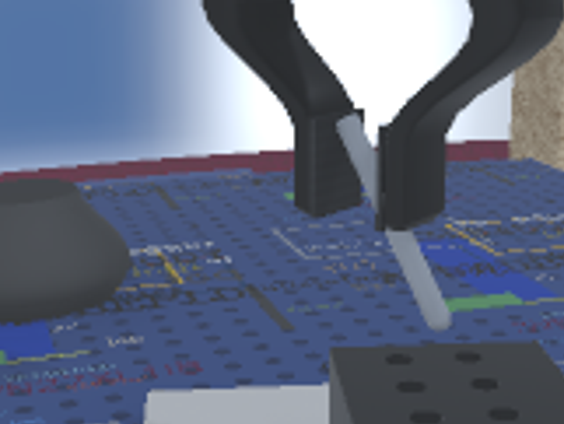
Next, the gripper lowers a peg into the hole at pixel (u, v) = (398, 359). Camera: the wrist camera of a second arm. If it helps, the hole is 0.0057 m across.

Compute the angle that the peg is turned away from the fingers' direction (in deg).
32°

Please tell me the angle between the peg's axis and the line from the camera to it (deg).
89°

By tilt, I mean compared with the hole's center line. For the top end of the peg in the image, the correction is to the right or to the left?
right

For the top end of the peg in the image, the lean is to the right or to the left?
left

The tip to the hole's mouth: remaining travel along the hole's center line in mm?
1.4 mm

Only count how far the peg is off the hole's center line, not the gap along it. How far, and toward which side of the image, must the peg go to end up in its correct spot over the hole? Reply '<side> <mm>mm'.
left 8.7mm

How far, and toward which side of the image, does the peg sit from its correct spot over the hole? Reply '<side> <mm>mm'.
right 8.7mm

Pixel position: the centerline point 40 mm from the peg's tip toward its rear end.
[361, 152]

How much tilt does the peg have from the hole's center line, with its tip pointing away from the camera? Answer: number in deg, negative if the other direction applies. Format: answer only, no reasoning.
-19

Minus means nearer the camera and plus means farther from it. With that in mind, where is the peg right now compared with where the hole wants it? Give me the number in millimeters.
+14.0 mm

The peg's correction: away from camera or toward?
Toward the camera.

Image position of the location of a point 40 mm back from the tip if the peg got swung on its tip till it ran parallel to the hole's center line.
[451, 134]

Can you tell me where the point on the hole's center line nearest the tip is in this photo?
[398, 352]

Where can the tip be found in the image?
[443, 329]

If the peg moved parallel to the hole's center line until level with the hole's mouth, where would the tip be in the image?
[443, 336]

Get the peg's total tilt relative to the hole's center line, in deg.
32°
